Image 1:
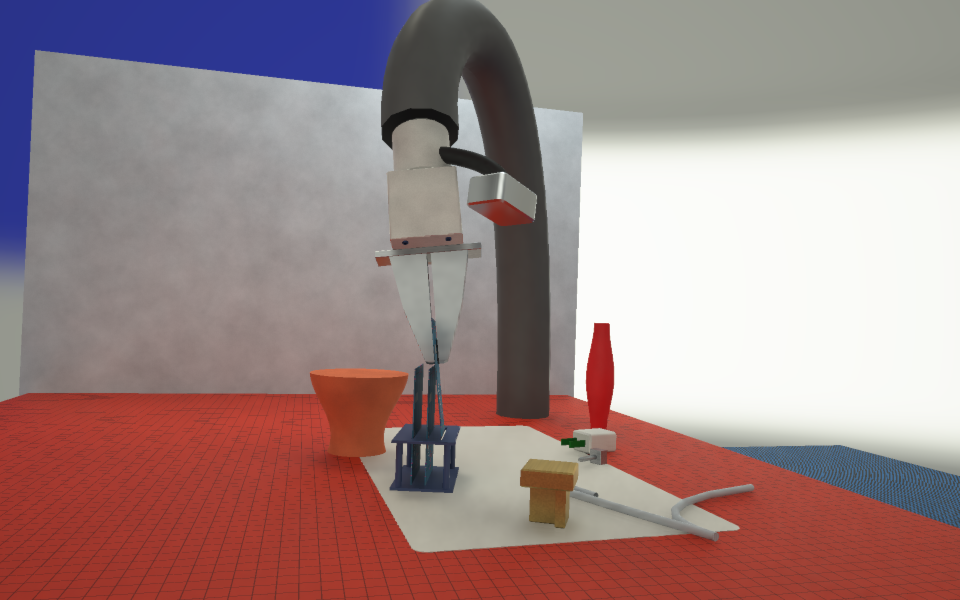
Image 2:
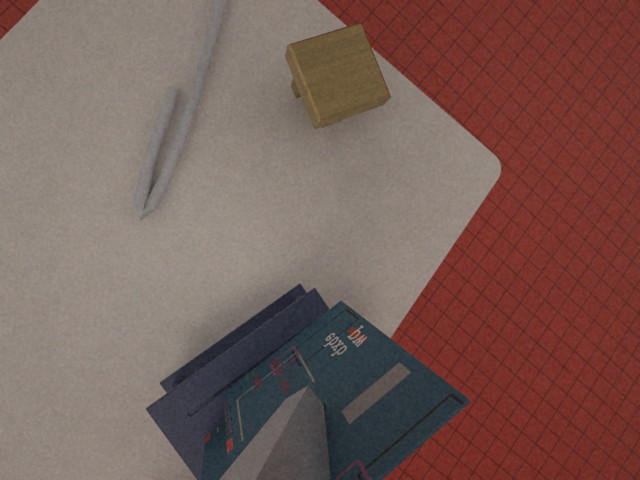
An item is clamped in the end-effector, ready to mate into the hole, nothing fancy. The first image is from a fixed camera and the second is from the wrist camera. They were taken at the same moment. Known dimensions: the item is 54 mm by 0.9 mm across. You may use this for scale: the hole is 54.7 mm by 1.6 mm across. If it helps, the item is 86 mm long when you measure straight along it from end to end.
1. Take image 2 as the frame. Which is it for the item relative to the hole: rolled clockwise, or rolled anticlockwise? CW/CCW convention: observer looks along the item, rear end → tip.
Anticlockwise

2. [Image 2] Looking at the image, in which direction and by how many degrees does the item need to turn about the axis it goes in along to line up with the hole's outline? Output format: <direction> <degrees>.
clockwise 3

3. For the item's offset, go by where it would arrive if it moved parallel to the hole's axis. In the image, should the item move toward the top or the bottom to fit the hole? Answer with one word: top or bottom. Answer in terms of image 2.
bottom

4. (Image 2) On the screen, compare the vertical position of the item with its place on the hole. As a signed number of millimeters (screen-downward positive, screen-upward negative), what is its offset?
-8 mm

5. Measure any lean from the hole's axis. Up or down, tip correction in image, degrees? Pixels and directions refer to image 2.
Down 8°

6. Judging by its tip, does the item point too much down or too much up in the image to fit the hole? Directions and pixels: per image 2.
up

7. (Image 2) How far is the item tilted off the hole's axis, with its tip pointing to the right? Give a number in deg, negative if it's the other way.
-2
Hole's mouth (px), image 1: [443, 433]
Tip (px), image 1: [442, 432]
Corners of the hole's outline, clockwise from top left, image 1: [445, 427], [447, 427], [441, 439], [439, 439]
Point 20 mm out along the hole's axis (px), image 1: [444, 407]
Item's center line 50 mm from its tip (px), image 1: [437, 366]
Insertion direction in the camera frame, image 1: [-0.04, 1.00, -0.02]
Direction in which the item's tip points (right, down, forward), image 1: [0.09, 0.99, -0.07]
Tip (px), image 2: [284, 346]
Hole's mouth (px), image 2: [252, 368]
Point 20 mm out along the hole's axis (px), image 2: [256, 382]
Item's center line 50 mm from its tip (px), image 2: [314, 407]
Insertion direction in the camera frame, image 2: [-0.21, 0.05, 0.98]
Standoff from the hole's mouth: 3 mm
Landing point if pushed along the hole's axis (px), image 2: [283, 344]
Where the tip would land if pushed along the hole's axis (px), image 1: [442, 436]

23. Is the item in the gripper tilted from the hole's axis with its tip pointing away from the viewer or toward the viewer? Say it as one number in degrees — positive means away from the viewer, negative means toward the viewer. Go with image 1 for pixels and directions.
-3

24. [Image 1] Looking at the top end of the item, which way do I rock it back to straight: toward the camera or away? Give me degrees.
Toward the camera, 3°
